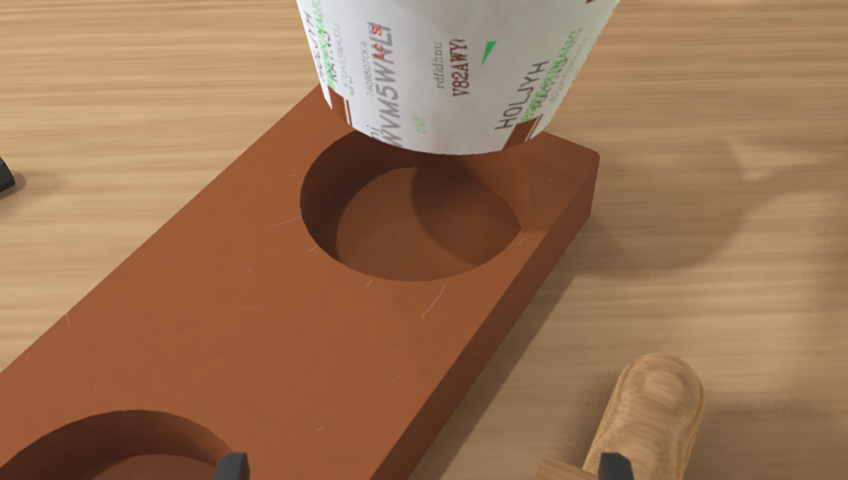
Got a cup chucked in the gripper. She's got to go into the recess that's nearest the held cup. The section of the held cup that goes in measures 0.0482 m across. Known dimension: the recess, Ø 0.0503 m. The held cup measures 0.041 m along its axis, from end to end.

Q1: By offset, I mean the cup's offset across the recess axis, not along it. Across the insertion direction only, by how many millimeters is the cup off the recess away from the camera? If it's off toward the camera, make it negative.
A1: +7.7 mm

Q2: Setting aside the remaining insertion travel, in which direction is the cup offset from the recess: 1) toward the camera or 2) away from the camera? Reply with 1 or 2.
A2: 2

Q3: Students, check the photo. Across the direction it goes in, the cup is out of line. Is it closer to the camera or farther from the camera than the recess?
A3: Farther

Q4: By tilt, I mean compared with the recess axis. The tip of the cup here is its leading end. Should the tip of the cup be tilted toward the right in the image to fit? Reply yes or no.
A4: yes

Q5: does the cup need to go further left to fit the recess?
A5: yes

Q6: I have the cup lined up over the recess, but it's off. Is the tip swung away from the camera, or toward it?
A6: Toward the camera.
